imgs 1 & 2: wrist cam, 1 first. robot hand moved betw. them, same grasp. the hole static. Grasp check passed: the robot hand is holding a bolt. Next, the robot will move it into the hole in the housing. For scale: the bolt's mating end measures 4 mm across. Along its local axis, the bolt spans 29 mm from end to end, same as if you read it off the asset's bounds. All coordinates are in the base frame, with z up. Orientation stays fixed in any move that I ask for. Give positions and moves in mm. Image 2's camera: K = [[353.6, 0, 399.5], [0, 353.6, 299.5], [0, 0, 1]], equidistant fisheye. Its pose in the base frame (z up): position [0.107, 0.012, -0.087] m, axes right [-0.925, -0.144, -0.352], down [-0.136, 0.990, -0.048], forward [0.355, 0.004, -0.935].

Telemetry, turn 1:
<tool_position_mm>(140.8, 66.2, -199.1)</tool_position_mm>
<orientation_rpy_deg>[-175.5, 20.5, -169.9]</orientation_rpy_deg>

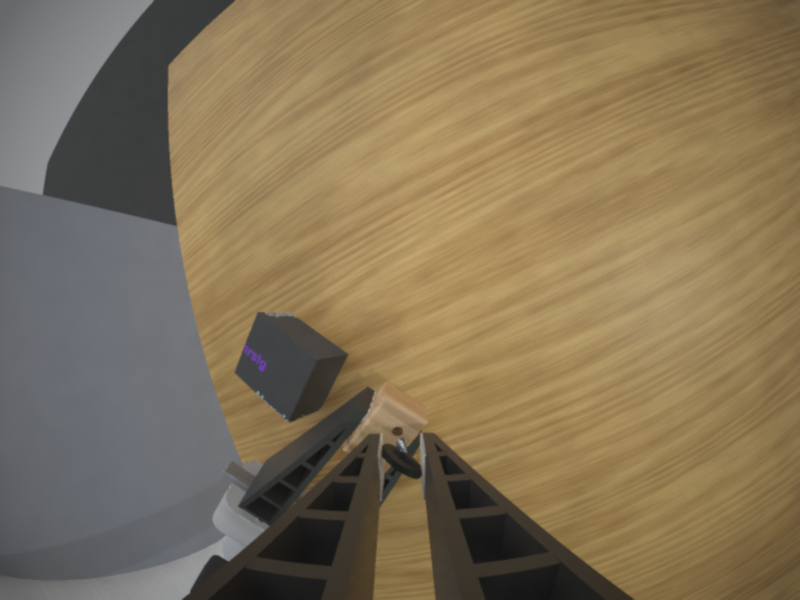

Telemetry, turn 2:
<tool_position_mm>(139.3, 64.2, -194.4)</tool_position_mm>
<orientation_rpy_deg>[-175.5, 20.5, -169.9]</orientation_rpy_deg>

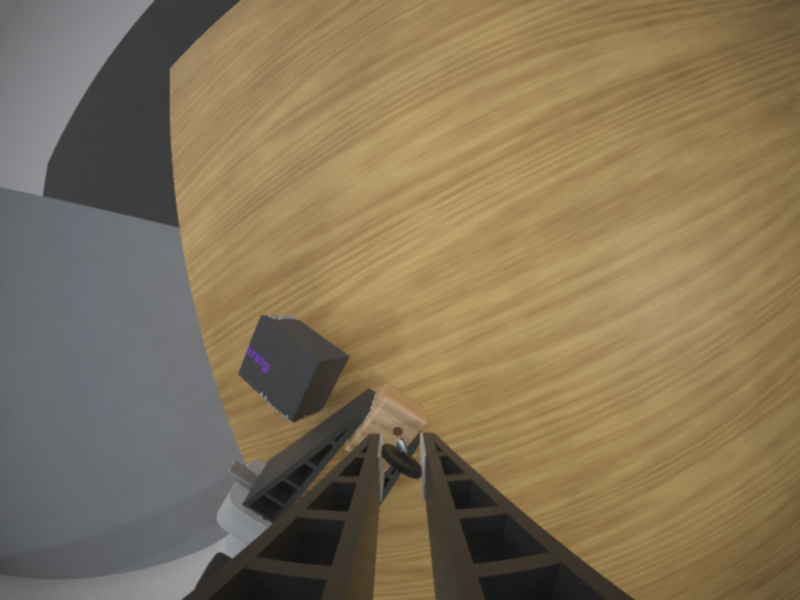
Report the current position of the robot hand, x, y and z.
(139.3, 64.2, -194.4)
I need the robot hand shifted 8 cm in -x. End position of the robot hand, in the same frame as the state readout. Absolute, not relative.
(59.3, 64.2, -194.4)
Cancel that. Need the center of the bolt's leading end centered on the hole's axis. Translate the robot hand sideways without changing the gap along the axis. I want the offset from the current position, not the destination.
(1.5, -1.8, 0.9)
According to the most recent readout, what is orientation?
[-175.5, 20.5, -169.9]
